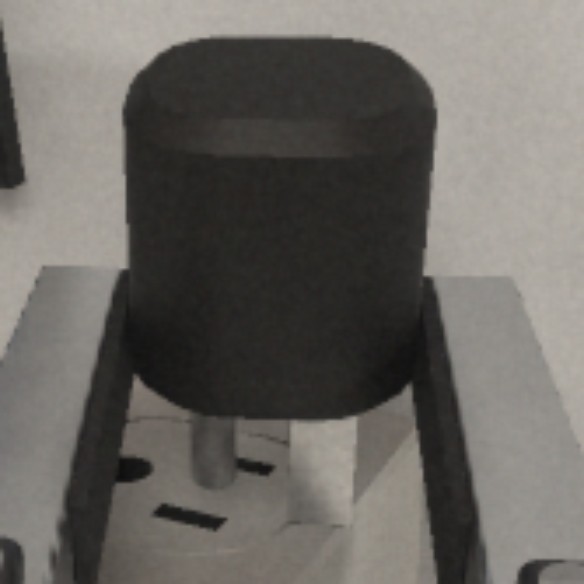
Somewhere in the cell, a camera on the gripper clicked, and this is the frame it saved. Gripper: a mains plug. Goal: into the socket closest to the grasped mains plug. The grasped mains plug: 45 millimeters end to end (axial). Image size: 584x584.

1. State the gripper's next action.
Swing the mains plug's tail end 10° to the far side, pivoting on its tip. Twist it 23° clockwise, as seen from its tail end. Move the mains plug 10.2 mm left and 3.2 mm to the far side. Then slide it straight in.
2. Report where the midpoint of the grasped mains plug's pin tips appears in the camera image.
[269, 481]
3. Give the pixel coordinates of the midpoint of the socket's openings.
[173, 480]
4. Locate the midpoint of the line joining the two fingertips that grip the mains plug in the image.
[273, 317]
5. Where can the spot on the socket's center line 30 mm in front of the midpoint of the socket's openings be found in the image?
[165, 216]
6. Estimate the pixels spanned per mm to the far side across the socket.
4.4
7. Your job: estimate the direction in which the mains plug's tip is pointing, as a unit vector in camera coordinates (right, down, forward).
[0.02, 0.87, 0.50]
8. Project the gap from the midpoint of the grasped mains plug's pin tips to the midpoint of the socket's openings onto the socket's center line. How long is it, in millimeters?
1.5 mm
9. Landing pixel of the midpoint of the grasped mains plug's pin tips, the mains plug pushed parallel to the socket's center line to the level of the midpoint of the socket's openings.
[269, 493]
